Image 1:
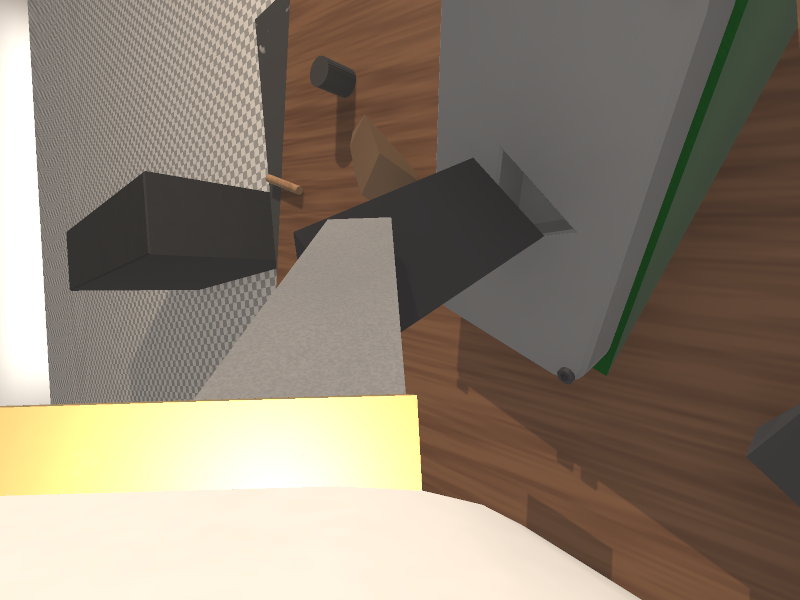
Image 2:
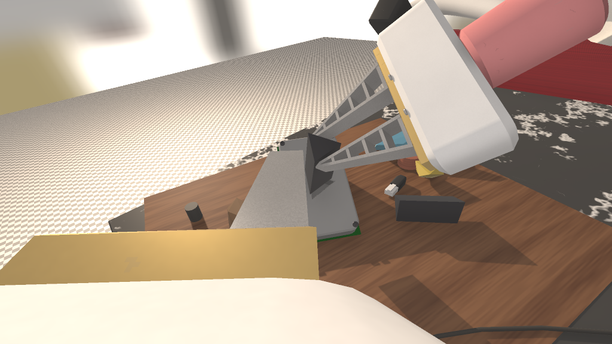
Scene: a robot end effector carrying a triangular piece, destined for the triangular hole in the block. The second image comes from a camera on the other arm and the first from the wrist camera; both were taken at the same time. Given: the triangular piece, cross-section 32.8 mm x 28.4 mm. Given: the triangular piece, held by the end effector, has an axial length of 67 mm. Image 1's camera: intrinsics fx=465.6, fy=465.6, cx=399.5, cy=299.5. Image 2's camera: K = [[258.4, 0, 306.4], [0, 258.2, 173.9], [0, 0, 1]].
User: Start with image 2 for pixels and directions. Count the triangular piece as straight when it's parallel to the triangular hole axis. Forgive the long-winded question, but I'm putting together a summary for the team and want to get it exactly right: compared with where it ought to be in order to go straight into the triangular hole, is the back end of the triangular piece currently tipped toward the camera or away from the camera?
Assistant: Away

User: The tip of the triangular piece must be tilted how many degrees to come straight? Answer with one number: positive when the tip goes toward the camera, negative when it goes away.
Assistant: -3°

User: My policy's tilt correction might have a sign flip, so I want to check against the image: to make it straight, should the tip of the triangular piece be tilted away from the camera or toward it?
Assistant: The tip should be tilted away from the camera.

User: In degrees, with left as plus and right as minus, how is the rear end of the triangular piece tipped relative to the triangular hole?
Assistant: -3°

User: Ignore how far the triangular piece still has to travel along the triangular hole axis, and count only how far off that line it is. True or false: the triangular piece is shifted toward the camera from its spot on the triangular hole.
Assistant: True

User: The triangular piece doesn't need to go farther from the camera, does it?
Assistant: Yes, it does.

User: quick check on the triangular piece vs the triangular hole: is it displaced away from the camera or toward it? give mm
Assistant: toward the camera, 0.9 mm

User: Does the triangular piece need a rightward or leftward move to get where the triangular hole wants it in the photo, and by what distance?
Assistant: Rightward, 3.2 mm
